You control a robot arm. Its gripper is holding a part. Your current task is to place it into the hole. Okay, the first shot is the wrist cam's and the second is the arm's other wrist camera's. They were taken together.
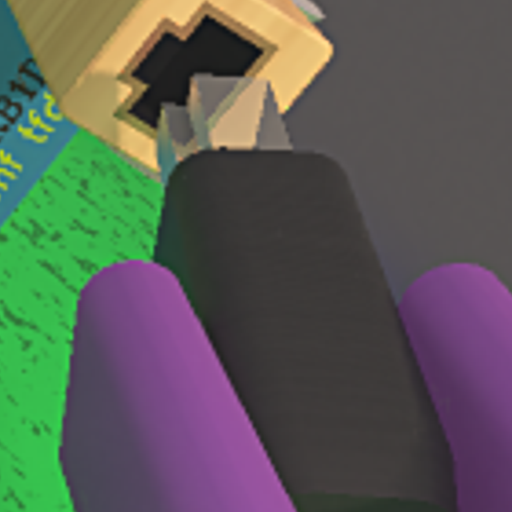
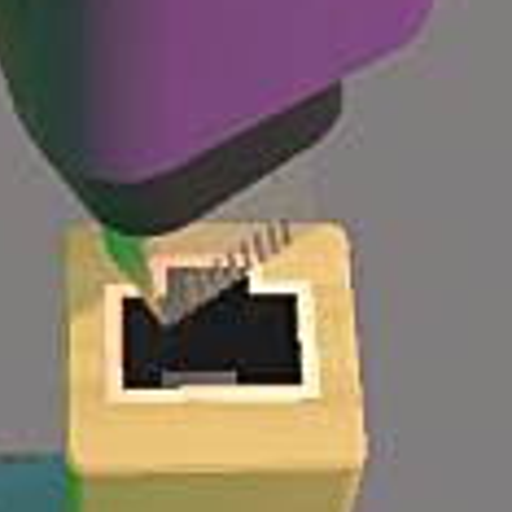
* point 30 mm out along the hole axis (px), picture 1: x=291, y=225
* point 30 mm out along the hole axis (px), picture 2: x=237, y=74
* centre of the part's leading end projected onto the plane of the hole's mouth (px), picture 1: x=187, y=80
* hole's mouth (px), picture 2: x=210, y=341
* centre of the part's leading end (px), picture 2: x=213, y=244
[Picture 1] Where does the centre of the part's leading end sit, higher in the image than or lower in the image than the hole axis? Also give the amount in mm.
higher, 0.1 mm
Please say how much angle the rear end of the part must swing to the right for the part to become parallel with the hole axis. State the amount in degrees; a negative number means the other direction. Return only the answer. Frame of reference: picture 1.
6
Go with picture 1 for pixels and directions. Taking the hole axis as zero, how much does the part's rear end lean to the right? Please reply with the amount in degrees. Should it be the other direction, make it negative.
-6
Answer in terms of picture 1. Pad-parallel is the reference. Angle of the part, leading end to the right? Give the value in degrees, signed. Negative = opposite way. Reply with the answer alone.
6
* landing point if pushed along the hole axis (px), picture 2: x=205, y=332
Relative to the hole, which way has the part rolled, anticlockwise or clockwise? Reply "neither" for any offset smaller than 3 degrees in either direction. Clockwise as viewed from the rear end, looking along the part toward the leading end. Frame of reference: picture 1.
anticlockwise
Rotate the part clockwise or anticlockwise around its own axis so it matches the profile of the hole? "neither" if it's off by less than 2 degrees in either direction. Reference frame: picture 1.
clockwise
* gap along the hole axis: 11.3 mm
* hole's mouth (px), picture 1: x=195, y=81
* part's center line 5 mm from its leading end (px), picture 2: x=203, y=201
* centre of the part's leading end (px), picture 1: x=219, y=129
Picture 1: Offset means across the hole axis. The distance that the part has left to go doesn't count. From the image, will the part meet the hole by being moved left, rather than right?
No
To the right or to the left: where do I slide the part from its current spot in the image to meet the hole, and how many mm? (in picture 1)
To the right, 0.7 mm
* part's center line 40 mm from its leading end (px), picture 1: x=303, y=427
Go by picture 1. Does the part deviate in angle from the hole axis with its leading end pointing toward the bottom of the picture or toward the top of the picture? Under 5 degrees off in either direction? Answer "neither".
up
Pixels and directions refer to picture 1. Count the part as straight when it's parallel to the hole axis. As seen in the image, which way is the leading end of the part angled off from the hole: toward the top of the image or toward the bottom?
top
